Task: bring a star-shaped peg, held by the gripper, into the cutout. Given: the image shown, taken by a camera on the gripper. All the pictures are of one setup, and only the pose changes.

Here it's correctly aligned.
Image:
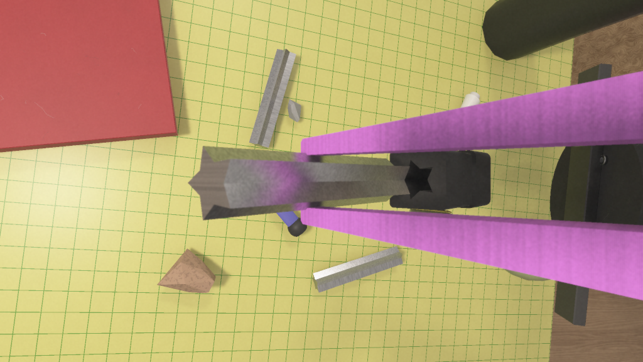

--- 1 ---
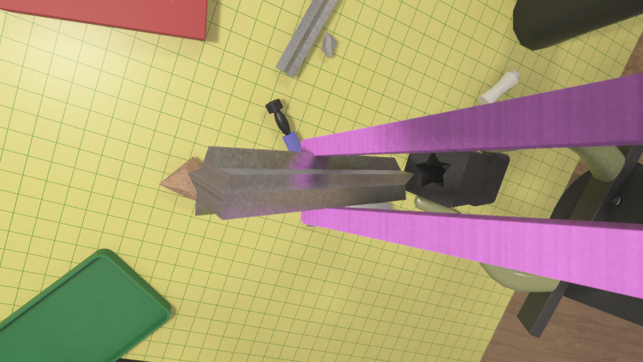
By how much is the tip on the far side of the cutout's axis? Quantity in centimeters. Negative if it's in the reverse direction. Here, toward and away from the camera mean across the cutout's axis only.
+0.47
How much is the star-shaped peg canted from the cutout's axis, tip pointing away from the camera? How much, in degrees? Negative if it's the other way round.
0
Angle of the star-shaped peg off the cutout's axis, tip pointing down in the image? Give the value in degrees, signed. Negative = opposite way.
0
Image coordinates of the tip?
(394, 180)
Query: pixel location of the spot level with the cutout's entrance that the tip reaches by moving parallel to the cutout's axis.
(423, 180)

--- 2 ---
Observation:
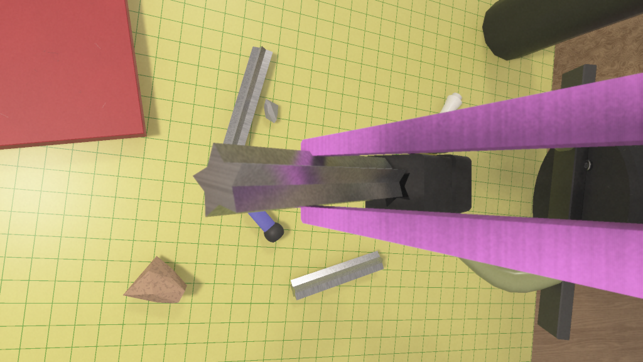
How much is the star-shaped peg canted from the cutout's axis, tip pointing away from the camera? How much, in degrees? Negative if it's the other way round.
+1
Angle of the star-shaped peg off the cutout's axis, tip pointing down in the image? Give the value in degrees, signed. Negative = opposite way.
0
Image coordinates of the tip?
(387, 180)
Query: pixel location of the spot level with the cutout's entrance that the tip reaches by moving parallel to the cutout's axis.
(392, 179)

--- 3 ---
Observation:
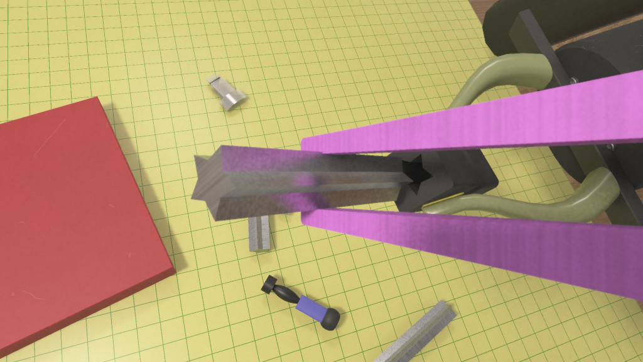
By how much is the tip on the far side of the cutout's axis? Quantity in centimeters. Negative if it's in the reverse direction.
+0.31
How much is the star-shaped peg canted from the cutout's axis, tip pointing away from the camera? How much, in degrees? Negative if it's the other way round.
0
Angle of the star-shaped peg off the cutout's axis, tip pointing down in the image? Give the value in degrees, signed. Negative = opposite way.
0
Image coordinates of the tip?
(392, 178)
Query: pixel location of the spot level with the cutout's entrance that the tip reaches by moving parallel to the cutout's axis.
(406, 177)

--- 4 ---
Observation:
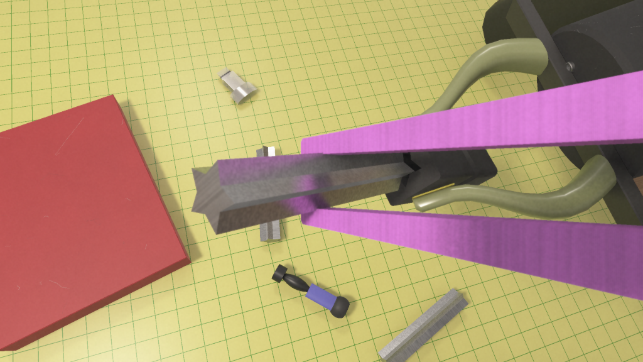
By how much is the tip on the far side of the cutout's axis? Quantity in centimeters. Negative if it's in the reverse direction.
-0.23
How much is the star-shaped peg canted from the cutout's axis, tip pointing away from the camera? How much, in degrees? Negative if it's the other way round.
+3
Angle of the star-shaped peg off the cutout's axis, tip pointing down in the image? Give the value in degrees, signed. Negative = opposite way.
-3
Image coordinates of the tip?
(393, 168)
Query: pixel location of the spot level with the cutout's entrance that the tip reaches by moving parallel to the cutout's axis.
(406, 167)

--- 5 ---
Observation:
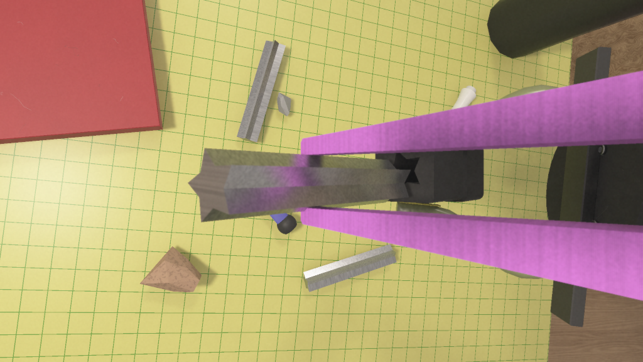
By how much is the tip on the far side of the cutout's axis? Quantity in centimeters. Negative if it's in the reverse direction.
+0.03
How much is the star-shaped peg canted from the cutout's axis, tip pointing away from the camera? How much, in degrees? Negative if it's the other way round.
0
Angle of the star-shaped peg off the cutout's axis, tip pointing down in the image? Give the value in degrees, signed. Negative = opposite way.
0
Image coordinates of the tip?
(393, 181)
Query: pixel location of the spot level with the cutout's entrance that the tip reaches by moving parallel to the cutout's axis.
(402, 181)

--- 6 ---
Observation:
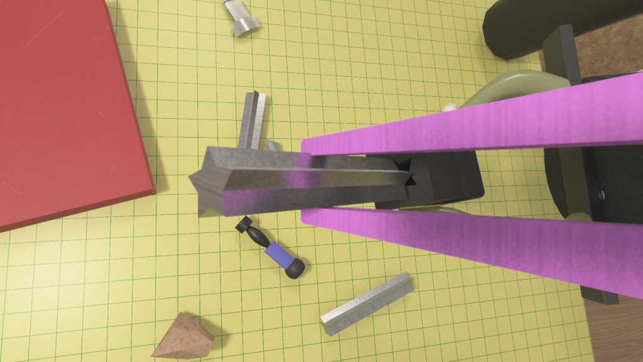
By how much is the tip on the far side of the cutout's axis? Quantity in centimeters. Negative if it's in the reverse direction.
-0.05
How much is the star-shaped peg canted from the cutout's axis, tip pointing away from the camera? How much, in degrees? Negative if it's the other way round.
0
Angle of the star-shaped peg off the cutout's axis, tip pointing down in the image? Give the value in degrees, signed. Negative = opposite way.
0
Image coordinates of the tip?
(393, 181)
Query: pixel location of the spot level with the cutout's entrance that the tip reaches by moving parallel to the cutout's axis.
(398, 181)

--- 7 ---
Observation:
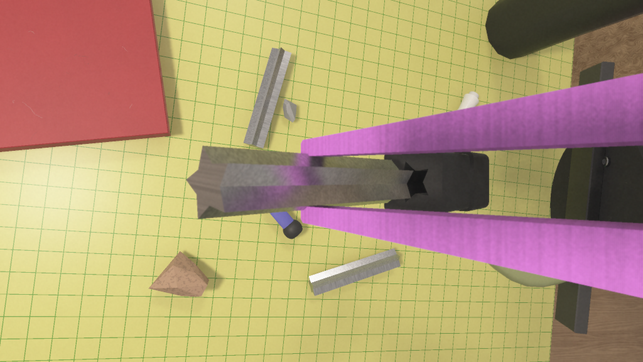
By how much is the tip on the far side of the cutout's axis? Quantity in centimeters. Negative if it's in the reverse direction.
0.00
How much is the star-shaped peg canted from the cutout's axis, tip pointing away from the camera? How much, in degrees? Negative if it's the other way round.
-1
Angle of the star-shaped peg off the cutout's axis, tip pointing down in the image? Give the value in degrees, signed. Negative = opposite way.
+1
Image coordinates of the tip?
(395, 182)
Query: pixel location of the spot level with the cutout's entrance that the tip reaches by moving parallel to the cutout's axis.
(411, 181)
